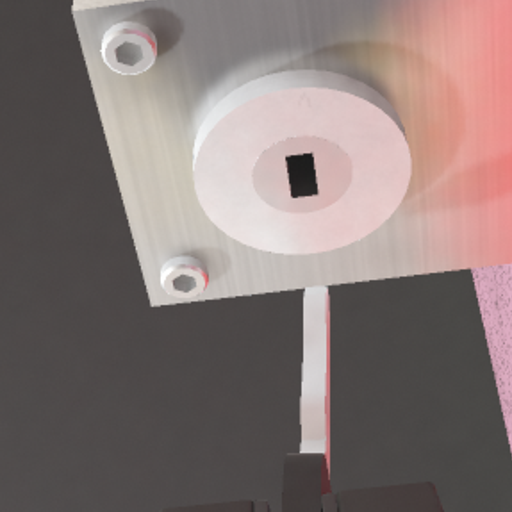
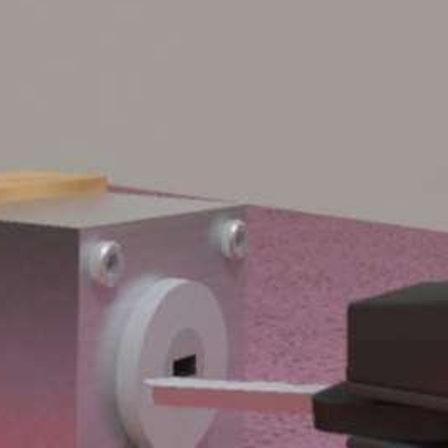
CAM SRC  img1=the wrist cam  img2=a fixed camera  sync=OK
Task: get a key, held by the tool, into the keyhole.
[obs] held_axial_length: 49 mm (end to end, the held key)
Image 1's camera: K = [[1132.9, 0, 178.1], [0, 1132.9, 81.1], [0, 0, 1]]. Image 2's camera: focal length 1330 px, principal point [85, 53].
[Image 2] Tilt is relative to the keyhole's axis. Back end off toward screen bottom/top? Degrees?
Toward screen top, 6°
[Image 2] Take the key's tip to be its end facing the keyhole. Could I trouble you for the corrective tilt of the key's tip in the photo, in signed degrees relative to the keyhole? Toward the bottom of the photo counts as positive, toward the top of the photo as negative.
-6°
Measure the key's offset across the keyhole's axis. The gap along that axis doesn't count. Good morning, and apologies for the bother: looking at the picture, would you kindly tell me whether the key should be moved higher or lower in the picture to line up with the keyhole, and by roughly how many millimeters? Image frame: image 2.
Higher, by 4 mm
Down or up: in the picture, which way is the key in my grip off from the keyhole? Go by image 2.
down
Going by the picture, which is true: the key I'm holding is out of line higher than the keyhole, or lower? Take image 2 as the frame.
lower
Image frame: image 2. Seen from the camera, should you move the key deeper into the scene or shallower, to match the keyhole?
Deeper
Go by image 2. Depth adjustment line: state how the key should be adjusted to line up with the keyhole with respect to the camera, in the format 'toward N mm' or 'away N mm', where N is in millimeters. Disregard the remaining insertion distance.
away 16 mm
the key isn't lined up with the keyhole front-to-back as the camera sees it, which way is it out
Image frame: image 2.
forward, toward the camera
